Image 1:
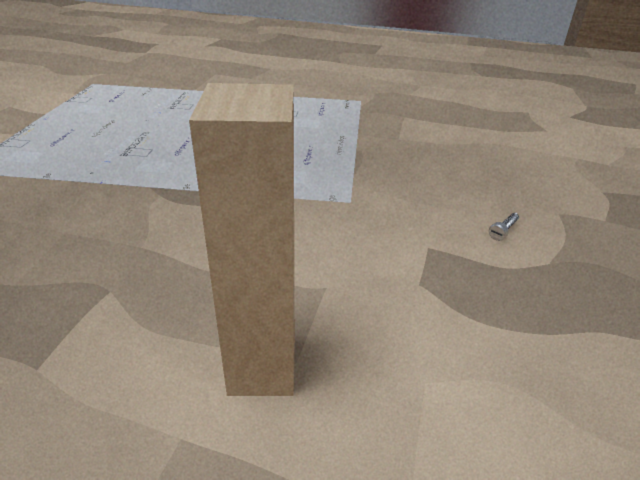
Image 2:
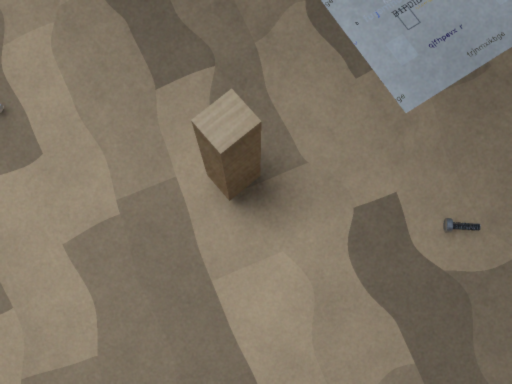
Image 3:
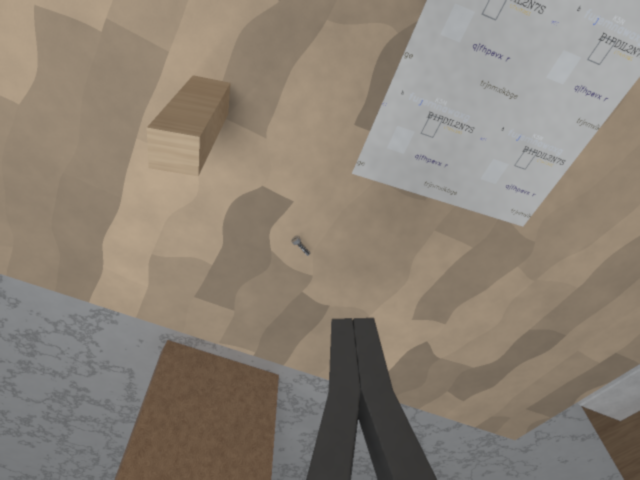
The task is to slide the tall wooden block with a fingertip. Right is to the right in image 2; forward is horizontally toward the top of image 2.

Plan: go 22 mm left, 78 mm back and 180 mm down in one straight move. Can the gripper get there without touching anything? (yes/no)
yes
